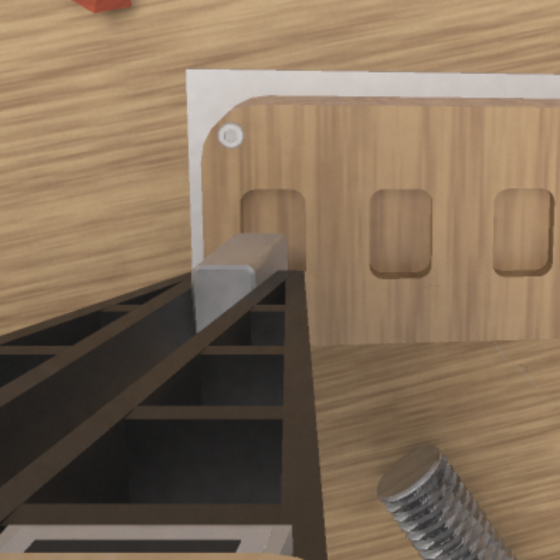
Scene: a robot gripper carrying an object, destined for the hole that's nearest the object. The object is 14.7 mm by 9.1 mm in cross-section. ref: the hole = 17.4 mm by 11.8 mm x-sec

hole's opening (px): (273, 235)
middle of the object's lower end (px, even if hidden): (261, 276)
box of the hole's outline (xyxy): [239, 189, 306, 281]
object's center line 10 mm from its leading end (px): (244, 293)
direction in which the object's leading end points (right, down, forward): [0.00, -0.17, 0.99]
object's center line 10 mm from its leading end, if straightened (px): (255, 294)
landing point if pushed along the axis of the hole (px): (271, 244)
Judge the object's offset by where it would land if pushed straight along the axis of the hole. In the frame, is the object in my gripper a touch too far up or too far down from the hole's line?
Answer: down
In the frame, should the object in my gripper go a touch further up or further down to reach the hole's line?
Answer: up
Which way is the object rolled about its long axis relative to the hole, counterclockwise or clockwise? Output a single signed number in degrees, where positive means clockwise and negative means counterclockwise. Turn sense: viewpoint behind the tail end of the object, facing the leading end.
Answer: -1
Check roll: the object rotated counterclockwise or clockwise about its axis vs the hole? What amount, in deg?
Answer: counterclockwise, 1°
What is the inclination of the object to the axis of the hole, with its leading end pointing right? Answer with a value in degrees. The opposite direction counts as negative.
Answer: +9
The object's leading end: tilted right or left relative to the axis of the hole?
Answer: right
